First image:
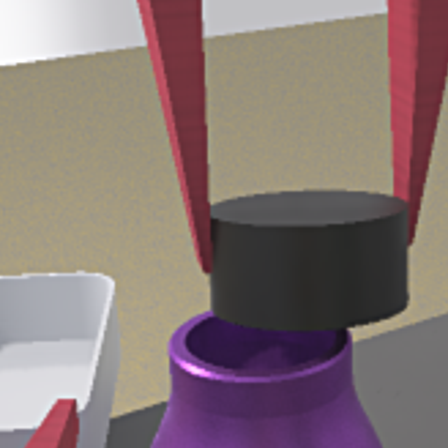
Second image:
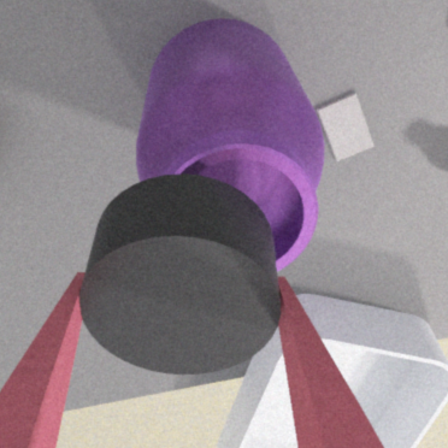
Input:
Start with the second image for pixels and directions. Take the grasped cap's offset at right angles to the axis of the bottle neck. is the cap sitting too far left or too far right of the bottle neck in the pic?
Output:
too far left

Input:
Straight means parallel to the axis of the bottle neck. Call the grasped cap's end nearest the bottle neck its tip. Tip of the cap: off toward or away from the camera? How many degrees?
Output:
Toward, 8°

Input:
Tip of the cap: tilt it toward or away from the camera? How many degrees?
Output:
Away, 8°

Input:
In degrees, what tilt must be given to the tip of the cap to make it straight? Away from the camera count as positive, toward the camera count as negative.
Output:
+8°

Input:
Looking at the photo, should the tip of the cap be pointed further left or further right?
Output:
It should be pointed further left.

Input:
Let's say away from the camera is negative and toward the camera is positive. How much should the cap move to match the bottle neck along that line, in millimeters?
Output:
+6.6 mm
